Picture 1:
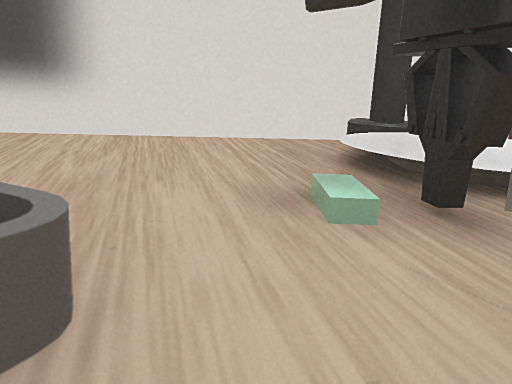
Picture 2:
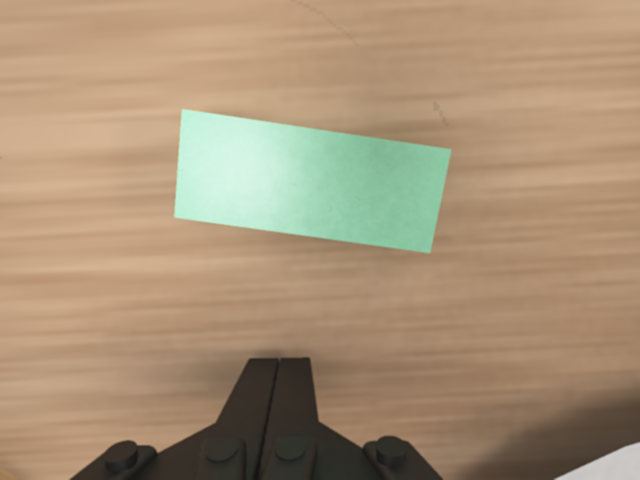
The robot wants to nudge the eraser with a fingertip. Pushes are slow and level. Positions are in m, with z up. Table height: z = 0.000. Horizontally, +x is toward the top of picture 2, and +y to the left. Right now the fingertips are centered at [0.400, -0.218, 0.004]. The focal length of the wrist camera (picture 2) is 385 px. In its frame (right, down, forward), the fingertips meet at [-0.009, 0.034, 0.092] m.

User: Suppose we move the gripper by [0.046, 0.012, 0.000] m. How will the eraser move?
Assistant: It slides, and turns clockwise by about 25° (seen from above).

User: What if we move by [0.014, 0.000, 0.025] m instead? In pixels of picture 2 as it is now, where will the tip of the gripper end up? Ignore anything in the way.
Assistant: [264, 394]

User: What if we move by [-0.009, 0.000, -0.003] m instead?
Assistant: [282, 410]

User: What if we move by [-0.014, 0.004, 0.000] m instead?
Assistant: [263, 436]

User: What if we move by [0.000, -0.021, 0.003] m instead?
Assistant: [370, 390]
